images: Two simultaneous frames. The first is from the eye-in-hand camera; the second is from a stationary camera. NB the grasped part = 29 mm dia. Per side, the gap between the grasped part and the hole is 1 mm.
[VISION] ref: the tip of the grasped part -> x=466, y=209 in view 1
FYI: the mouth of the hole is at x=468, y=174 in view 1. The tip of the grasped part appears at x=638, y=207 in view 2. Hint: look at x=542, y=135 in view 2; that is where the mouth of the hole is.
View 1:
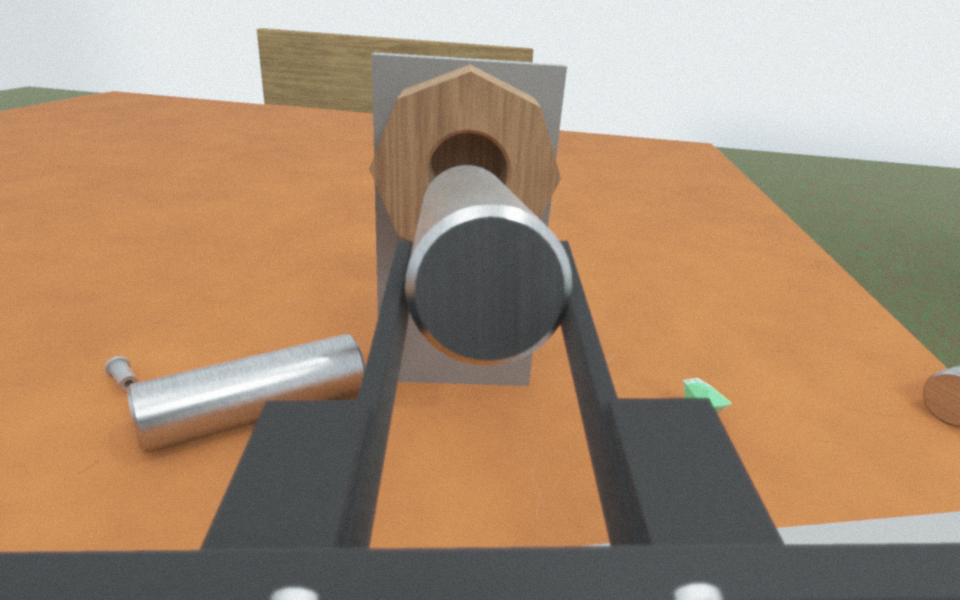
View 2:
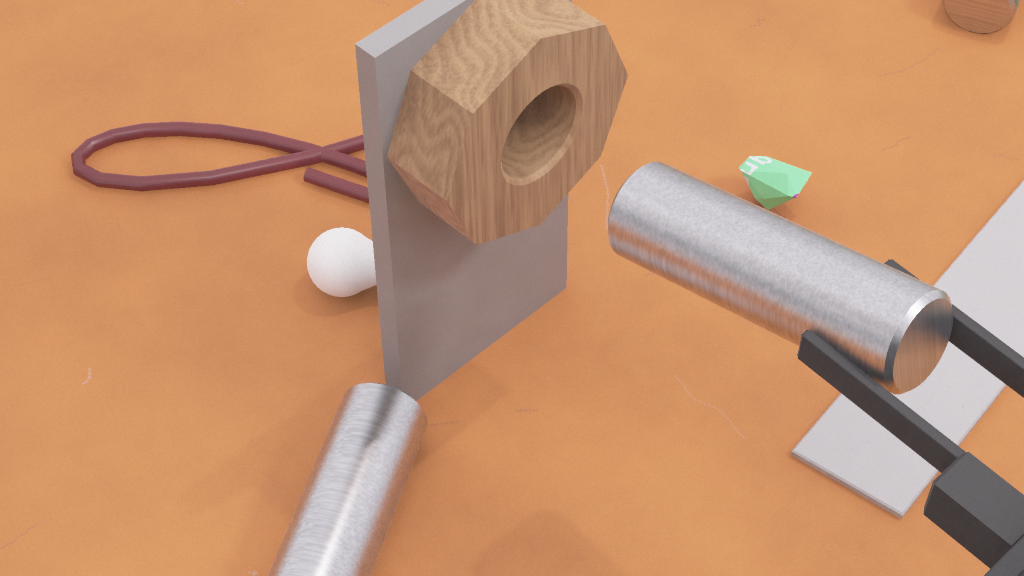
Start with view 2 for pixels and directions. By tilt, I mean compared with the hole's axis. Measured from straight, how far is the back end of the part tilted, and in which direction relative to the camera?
7°, toward the camera
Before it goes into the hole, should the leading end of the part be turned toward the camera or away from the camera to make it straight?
toward
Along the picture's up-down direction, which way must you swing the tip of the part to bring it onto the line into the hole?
Upward
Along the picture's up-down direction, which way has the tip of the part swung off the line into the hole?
Downward
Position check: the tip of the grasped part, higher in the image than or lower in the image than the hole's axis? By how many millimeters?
lower, 1.5 mm
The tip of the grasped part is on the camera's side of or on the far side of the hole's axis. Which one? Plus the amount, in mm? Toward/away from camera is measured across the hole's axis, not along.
far side, 0.6 mm
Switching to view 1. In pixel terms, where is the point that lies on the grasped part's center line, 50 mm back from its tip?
x=474, y=239
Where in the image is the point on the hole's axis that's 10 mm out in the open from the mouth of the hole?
x=468, y=181
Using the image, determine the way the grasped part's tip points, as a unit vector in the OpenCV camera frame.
[-0.06, -0.29, 0.95]
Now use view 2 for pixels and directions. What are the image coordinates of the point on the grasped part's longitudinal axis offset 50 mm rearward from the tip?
x=778, y=275
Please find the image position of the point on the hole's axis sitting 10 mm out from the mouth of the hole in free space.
x=567, y=151
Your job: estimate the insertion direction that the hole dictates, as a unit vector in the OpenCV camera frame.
[-0.70, -0.53, 0.48]
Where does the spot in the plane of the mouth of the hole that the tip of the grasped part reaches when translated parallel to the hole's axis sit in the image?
x=540, y=140
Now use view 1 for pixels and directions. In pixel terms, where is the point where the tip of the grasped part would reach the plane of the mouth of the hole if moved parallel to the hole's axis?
x=465, y=177
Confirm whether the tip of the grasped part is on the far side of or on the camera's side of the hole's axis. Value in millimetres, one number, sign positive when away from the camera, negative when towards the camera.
1.4
